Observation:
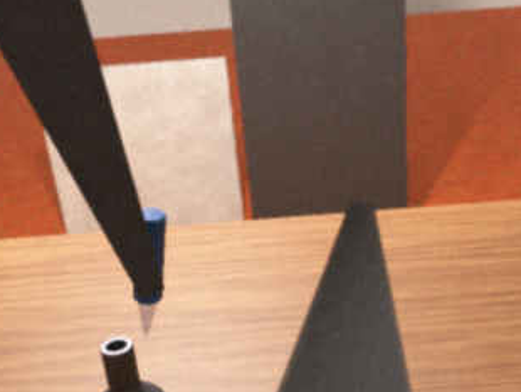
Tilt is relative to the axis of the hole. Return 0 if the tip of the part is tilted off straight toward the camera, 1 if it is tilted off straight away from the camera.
1

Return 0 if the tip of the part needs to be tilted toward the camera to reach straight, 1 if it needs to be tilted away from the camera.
0

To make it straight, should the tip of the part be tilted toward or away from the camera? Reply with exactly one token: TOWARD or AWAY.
TOWARD

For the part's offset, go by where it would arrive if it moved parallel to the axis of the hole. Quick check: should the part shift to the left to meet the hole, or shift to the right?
It should shift to the left.

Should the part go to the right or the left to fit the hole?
It should go to the left.

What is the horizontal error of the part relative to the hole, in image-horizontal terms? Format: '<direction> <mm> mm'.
right 11.5 mm

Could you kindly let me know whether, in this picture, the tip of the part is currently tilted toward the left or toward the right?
The tip is tilted toward the left.

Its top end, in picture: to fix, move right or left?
left

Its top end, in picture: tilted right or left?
right
